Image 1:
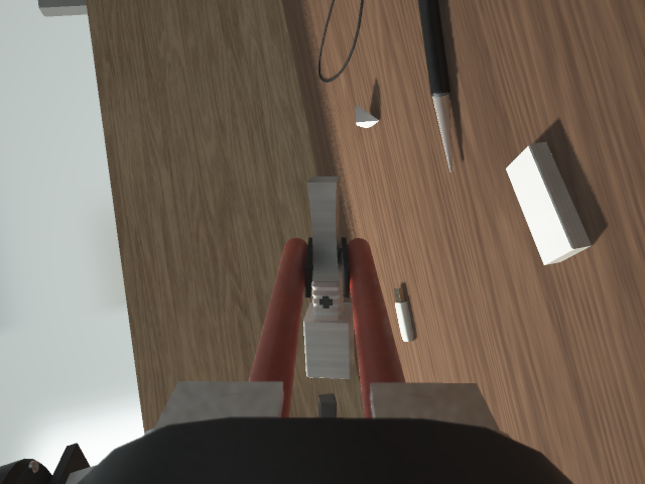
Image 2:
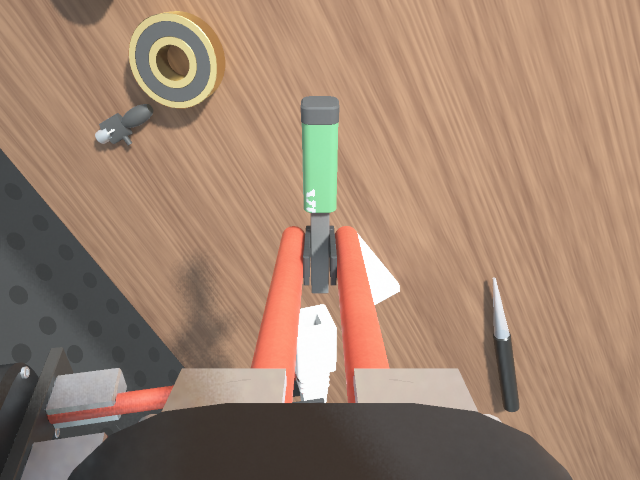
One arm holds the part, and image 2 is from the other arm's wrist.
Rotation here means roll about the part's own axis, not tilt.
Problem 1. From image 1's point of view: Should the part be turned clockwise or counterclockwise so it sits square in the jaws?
Counterclockwise
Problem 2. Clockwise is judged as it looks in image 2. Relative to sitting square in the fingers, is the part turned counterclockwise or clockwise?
Counterclockwise
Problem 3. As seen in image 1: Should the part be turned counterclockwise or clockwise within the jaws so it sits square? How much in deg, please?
7 degrees counterclockwise
